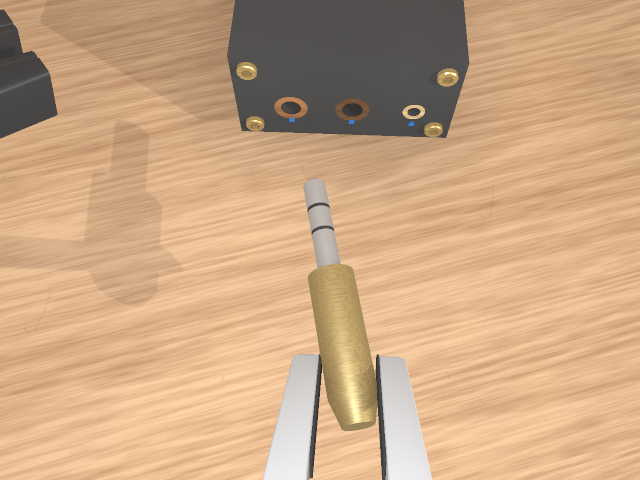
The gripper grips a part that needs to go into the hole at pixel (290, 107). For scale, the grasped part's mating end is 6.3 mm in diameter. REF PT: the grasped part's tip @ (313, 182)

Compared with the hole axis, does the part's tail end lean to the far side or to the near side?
near side
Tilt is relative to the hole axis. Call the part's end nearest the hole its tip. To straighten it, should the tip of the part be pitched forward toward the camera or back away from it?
The tip should be pitched forward toward the camera.
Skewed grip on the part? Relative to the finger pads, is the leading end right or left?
left
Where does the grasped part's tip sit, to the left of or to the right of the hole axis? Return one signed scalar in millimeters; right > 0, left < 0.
8.7
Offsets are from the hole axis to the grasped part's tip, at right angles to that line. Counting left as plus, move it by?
8.7 mm
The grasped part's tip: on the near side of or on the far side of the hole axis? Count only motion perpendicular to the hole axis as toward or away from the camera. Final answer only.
near side
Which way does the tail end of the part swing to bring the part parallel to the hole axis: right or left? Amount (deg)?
left, 11°
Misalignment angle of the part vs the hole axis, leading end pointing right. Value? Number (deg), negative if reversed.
-11
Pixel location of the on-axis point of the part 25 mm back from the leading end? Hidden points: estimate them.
(327, 258)
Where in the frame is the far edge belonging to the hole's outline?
(290, 114)
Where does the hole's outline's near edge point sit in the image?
(291, 101)
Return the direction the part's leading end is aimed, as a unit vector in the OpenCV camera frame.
[-0.16, -0.86, 0.48]
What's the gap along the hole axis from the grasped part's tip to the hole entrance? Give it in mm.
38.1 mm
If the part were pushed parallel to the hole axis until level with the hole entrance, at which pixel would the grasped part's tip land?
(319, 80)
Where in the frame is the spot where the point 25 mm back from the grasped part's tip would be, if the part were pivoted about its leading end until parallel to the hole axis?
(309, 261)
